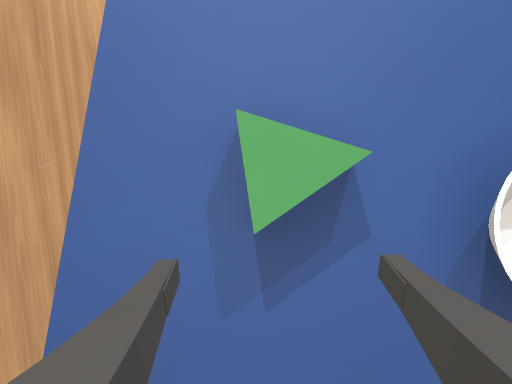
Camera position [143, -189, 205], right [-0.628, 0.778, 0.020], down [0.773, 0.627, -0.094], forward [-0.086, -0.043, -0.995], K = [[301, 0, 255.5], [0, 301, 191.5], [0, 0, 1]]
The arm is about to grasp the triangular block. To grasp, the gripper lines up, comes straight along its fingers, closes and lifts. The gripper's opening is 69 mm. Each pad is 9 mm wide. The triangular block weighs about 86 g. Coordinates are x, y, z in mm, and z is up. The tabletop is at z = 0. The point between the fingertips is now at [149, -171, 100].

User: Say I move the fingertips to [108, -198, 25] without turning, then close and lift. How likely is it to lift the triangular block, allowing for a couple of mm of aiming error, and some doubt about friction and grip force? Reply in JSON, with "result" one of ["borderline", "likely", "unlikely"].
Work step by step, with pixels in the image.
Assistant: Open fingertips: [217, 166] and [330, 164]
Their height above the table: 25 mm
Way in: a finger hits the triangular block at [336, 177].
Answer: {"result": "unlikely"}
